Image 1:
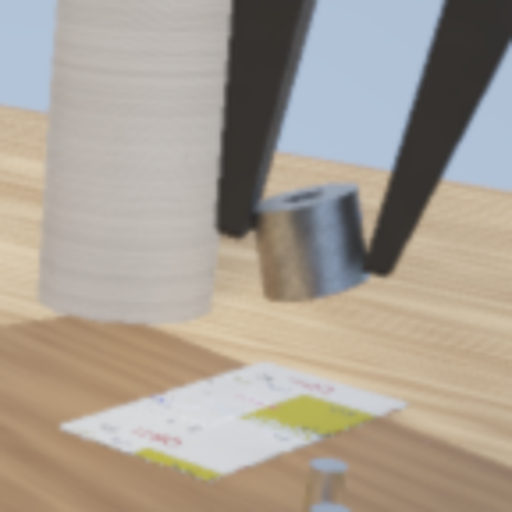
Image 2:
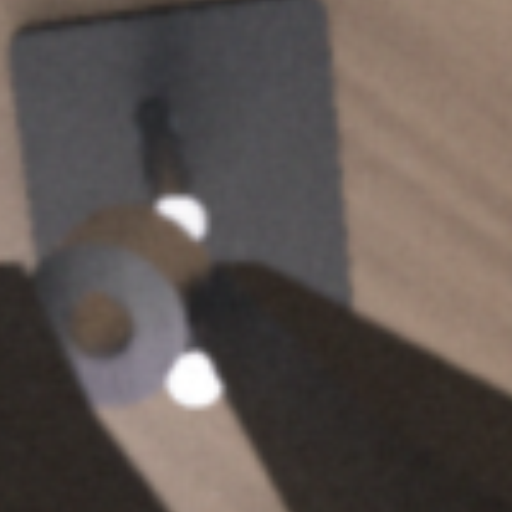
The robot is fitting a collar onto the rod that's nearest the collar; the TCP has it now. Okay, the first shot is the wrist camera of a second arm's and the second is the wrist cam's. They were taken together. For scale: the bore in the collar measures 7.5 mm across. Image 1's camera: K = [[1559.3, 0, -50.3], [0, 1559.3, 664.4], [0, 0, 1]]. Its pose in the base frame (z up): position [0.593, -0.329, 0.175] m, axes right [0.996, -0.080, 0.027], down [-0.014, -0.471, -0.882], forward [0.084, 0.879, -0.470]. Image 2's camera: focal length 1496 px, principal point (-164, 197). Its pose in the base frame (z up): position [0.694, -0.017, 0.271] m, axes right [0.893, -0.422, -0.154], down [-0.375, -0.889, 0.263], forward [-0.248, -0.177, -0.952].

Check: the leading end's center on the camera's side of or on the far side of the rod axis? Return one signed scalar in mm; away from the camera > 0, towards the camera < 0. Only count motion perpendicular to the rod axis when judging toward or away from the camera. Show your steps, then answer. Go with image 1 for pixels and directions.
Image 1: leading end at (316, 287), rod at (328, 465)
Image 2: leading end at (135, 279), rod at (177, 222)
Let g be the gap along the axis, d the offset away from image 1's camera, and s the offset to the right in image 1
s ≈ -6.4 mm
In image 1 it looks 29.7 mm out along the axis: 0.94 g + 0.34 d = 29.7
In image 2 it looks 5.2 mm out along the axis: 0.29 g - 0.95 d + 0.15 s = 5.2
Solving: g = 30.6 mm, d = 2.8 mm
Answer: 2.8
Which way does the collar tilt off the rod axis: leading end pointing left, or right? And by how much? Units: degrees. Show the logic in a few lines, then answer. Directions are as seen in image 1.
Leading end at (316, 287)
10 mm back along its center line: (308, 229)
If it were straight, that would be at (324, 228)
The difference has a component of 16.5 px left
At about 6.04 px/mm, that's 16.5 / 6.04 = 2.7 mm
Its rear end leans asin(2.7 / 10) = 16° that way, so its leading end points right
Answer: 16° right
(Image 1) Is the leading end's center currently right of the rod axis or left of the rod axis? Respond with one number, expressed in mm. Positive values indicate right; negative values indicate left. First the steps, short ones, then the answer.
Leading end at (316, 287), rod at (328, 465)
Gap along the axis ≈ 30.6 mm
Pushed straight on, it lands at (293, 456)
Its miss has a component of 36.3 px left
Scale that way ≈ 5.69 px/mm
Offset = 36.3 / 5.69 = 6.4 mm
Answer: -6.4
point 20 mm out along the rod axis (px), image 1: (345, 355)
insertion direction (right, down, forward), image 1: [-0.03, 0.88, 0.47]
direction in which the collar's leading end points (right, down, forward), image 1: [0.24, 0.89, 0.39]
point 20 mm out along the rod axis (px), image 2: (188, 270)
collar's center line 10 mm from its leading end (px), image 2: (112, 309)
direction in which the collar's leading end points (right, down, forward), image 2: [0.42, -0.26, 0.87]
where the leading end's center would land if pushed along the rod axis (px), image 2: (126, 206)
